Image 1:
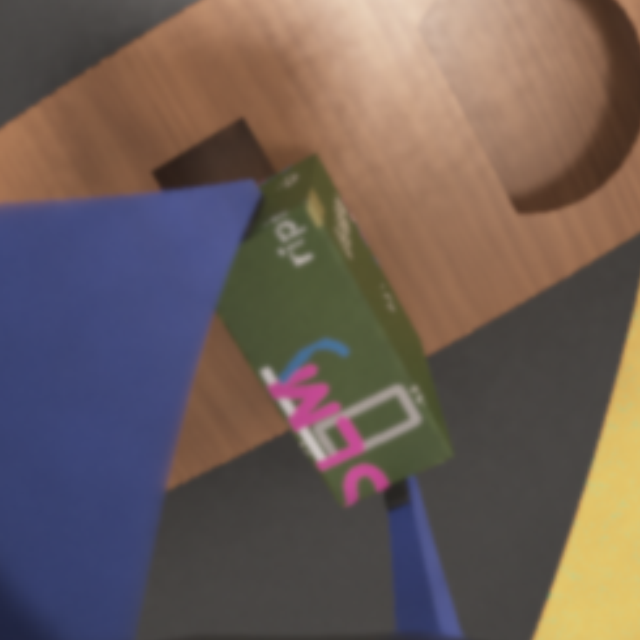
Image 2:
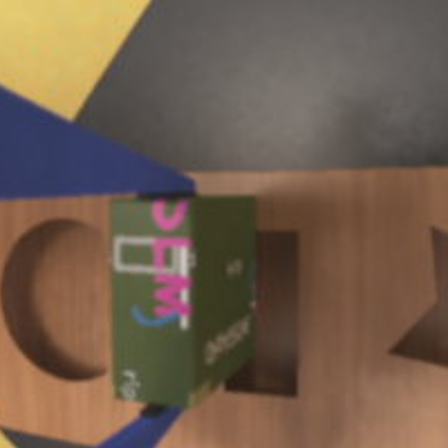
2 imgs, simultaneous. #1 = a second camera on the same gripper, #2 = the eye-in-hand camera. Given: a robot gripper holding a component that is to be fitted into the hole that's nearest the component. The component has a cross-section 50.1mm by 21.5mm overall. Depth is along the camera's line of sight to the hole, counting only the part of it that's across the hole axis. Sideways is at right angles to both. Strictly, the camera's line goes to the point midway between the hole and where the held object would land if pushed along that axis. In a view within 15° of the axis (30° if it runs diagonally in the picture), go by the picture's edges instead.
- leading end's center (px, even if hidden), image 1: (328, 269)
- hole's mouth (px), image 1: (256, 243)
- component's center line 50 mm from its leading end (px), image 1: (327, 352)
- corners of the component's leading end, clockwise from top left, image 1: (237, 199), (315, 156), (415, 336), (341, 373)
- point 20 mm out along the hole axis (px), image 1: (251, 267)
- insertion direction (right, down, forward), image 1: [-0.04, -0.20, 0.98]
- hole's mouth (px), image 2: (260, 314)
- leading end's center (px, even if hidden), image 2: (223, 273)
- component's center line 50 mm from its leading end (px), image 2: (161, 300)
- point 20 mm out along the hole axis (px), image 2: (240, 326)
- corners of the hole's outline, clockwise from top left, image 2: (222, 229), (299, 230), (297, 398), (223, 391)
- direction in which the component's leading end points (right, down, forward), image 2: [0.35, 0.00, 0.94]
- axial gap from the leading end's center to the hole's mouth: 2.7 mm
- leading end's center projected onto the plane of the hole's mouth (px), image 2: (226, 272)
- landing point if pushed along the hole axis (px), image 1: (328, 266)
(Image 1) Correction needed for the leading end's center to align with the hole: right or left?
left
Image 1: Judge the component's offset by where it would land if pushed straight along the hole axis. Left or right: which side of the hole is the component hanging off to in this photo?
right
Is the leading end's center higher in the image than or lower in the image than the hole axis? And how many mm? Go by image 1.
lower, 5.6 mm
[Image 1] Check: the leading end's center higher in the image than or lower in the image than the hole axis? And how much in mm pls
lower, 5.6 mm
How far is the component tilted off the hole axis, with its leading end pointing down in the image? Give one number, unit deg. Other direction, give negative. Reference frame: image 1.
0
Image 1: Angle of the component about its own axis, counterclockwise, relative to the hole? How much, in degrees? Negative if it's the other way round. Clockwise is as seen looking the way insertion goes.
-1
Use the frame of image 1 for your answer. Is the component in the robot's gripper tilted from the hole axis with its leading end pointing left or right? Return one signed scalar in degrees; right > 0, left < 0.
2
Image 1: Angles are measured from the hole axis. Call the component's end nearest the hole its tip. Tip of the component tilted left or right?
Right
